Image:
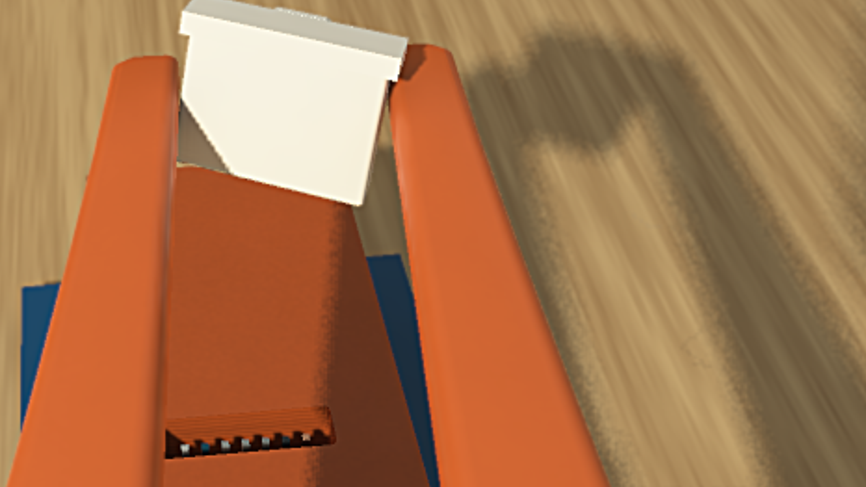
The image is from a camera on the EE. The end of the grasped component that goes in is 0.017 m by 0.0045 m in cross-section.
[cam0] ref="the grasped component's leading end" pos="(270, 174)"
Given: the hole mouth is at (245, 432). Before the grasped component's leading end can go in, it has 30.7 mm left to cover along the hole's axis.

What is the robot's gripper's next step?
Tilt the grasped component's tail end 10° left and 13° to the near side, pivoting on its lower end. Twist it 21° counterclockwise, as seen from its tail end. Move the grasped component 3.0 mm left and 2.5 mm to the near side. Then guide it straight in.

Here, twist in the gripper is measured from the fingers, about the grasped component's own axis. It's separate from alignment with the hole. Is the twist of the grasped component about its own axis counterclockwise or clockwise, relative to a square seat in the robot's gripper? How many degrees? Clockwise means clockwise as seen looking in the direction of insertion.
clockwise, 13°

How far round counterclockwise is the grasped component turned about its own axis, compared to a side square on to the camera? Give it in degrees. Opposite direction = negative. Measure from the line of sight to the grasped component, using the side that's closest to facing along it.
-8

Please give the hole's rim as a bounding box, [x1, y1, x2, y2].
[155, 405, 337, 459]

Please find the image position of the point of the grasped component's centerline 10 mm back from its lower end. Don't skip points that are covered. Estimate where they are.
(287, 70)

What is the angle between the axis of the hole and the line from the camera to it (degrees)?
40°

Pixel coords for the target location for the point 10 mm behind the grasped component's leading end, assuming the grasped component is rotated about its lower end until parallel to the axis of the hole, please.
(268, 82)

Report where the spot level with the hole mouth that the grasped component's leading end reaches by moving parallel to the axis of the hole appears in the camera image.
(274, 411)
